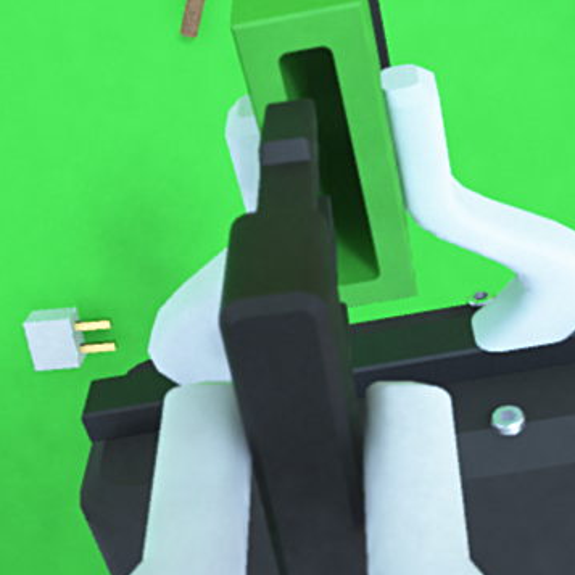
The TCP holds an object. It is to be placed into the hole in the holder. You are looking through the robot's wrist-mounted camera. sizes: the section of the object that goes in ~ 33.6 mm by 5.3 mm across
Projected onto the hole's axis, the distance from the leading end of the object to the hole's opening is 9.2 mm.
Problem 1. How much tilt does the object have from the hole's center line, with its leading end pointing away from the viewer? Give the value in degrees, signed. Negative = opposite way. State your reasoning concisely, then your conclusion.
Leading end at (309, 220)
30 mm back along its center line: (308, 384)
If it were straight, that would be at (315, 407)
The difference has a component of 22.7 px toward the viewer
At about 7.64 px/mm, that's 22.7 / 7.64 = 3.0 mm
Its rear end leans asin(3.0 / 30) = 6° that way, so its leading end points away from the viewer
Answer: 6

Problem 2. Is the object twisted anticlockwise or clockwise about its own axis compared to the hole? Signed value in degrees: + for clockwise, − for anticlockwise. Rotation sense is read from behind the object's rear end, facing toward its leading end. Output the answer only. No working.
3

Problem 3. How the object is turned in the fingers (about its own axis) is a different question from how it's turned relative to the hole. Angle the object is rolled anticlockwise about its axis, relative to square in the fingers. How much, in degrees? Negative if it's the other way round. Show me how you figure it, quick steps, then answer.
Across its leading end, its midline runs from (287, 223) to (332, 217)
Square in the fingers, that would run from (286, 220) to (333, 220)
So it's rolled about 9° anticlockwise
Answer: 9

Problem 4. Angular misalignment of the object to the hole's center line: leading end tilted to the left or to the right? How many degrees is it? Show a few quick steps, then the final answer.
Leading end at (309, 220)
30 mm back along its center line: (308, 384)
If it were straight, that would be at (315, 407)
The difference has a component of 5.5 px to the left
At about 10.74 px/mm, that's 5.5 / 10.74 = 0.5 mm
Its rear end leans asin(0.5 / 30) = 1° that way, so its leading end points to the right
Answer: 1 degree right

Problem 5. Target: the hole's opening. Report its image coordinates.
(333, 175)

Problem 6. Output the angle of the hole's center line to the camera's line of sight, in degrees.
34

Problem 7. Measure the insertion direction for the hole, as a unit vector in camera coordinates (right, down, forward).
[-0.05, -0.62, 0.78]

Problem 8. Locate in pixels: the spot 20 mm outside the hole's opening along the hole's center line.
(339, 278)

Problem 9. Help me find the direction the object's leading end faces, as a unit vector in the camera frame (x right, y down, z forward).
[-0.03, -0.54, 0.84]

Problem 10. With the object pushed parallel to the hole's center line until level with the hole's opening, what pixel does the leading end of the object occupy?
(308, 176)
